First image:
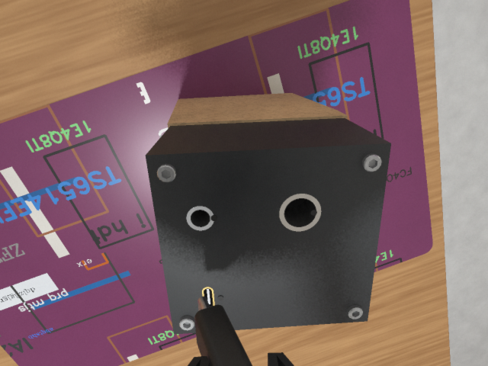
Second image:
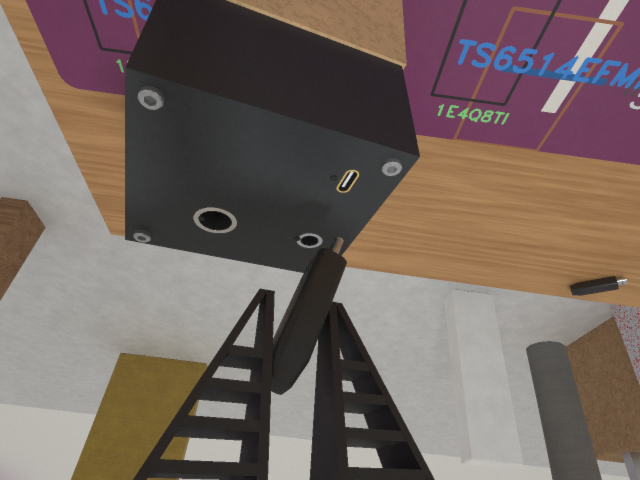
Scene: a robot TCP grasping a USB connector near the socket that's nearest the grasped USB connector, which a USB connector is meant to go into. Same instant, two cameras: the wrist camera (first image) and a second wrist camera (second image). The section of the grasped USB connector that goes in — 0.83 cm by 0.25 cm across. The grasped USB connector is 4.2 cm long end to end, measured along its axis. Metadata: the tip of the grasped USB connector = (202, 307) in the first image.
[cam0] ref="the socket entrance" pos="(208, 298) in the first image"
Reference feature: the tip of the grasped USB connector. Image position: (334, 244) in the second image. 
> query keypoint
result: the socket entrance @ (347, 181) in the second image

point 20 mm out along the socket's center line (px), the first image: (204, 347)
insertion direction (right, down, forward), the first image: [-0.05, -0.36, 0.93]
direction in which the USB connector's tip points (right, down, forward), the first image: [-0.40, -0.32, 0.86]
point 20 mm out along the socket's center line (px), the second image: (350, 240)
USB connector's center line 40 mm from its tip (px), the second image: (278, 377)
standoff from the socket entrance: 15 mm
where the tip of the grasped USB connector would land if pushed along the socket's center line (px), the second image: (333, 203)
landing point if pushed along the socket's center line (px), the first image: (206, 274)
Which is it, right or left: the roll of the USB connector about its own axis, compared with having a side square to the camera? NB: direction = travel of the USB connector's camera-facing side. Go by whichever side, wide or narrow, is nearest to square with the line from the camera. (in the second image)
right
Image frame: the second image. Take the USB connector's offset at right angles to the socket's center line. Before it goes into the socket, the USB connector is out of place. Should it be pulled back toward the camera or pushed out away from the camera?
Pulled back
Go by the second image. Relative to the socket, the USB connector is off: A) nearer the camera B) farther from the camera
B
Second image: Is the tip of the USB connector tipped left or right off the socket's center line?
right
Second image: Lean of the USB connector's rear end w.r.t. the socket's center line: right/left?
left
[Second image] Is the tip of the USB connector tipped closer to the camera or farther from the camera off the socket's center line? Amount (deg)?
farther, 9°
